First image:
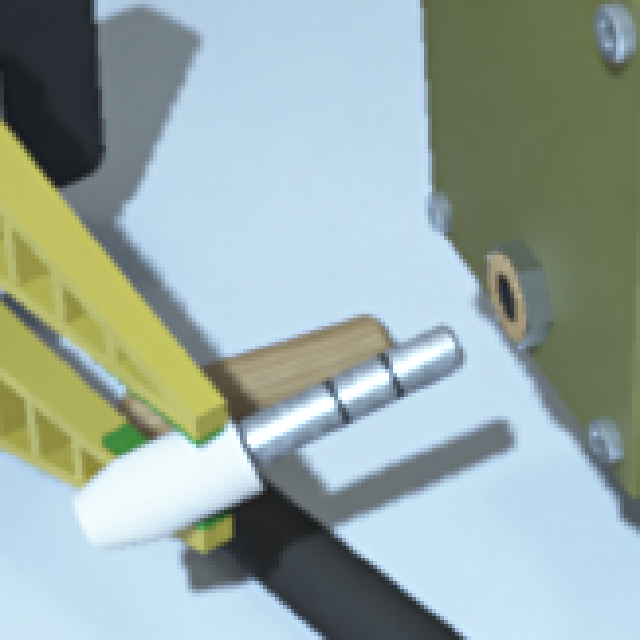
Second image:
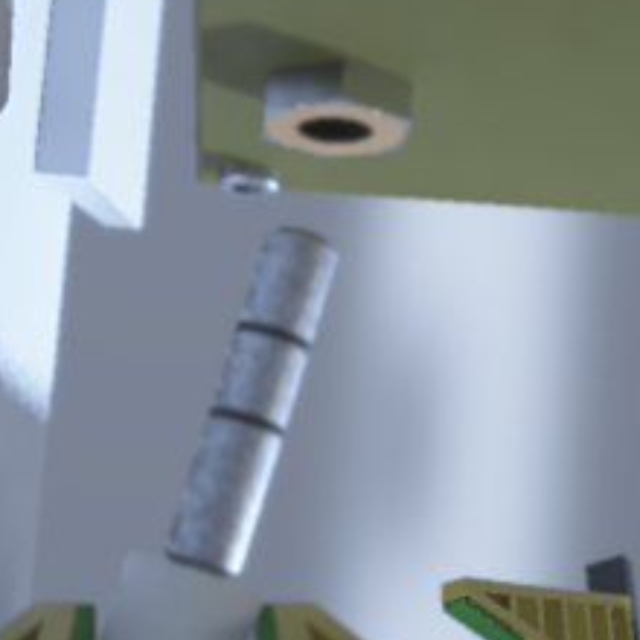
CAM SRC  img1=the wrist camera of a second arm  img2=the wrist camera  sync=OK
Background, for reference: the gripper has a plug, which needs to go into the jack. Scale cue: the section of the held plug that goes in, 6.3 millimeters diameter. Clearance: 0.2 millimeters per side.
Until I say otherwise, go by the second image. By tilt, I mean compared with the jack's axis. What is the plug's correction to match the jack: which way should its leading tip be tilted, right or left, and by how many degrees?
Left, 12.6 degrees
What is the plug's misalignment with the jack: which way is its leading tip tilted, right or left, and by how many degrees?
Right, 12.6 degrees
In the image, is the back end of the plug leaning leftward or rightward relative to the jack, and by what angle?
Leftward, 12.6°
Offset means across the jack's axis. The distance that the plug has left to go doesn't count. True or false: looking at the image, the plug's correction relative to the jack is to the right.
True
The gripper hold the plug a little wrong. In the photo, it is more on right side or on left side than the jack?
Left side
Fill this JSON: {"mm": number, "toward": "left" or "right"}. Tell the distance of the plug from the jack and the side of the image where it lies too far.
{"mm": 2, "toward": "left"}
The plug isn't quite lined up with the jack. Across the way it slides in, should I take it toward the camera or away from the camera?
toward
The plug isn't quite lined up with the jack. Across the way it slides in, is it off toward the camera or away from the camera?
away
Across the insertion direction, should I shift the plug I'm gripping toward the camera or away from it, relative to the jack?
I should shift it toward the camera.
